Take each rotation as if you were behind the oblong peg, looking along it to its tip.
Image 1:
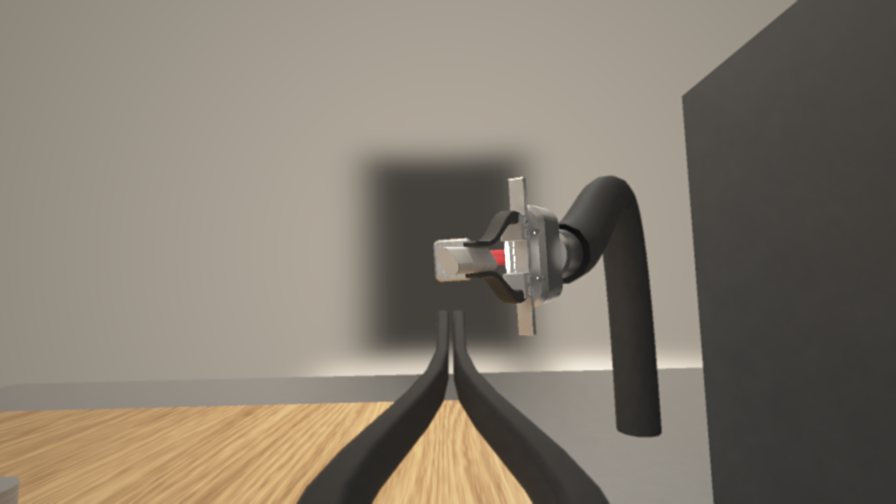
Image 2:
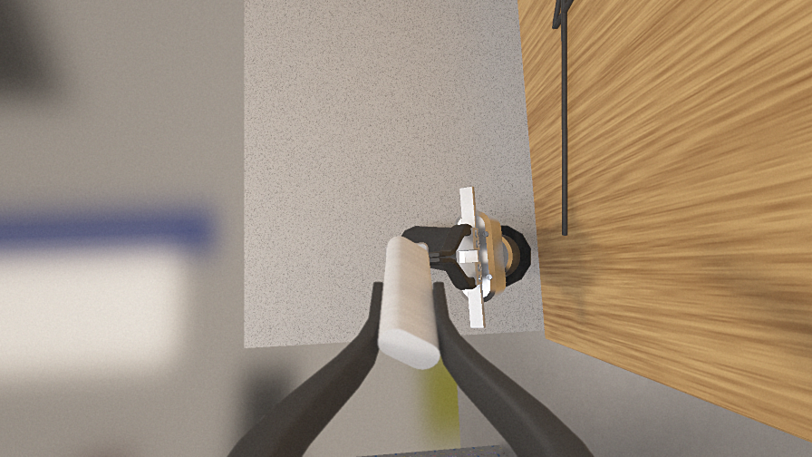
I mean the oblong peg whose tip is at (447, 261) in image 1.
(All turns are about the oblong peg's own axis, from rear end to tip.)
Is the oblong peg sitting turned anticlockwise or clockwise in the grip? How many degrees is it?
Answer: 32° clockwise
